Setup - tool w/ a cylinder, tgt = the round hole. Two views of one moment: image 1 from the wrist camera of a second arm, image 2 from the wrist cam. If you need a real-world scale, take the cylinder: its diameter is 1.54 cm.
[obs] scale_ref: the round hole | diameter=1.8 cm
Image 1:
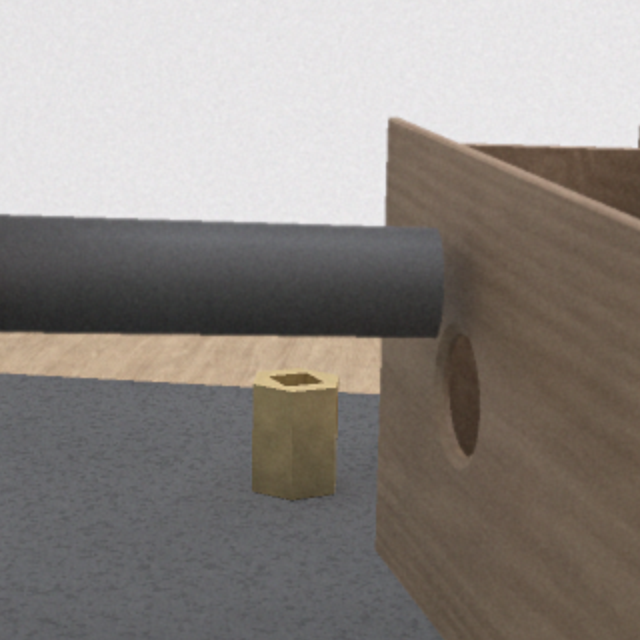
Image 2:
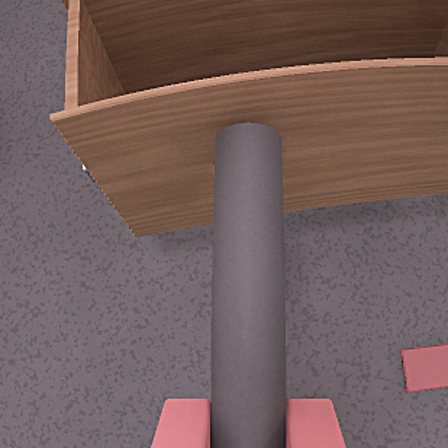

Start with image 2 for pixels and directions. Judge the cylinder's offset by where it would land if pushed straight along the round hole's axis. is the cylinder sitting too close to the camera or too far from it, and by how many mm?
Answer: too close to the camera, 16.6 mm
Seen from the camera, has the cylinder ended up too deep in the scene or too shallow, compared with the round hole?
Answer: Too shallow
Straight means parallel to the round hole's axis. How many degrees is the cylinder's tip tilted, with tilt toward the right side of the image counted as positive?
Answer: 9°
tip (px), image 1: (435, 283)
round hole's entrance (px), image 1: (456, 396)
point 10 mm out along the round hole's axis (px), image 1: (388, 398)
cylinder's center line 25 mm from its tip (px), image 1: (251, 279)
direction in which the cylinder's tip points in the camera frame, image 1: [0.96, -0.01, 0.27]
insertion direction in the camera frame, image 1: [0.91, -0.06, 0.40]
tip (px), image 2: (248, 140)
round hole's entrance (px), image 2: (247, 160)
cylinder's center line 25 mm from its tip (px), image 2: (248, 239)
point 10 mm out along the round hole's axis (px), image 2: (253, 193)
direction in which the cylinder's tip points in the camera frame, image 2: [0.00, -0.99, 0.13]
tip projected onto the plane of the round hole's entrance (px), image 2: (245, 126)
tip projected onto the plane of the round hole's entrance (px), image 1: (462, 283)
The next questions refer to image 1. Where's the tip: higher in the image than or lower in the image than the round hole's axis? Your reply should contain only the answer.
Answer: higher
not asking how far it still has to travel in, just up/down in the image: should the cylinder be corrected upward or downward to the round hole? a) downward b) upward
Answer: a
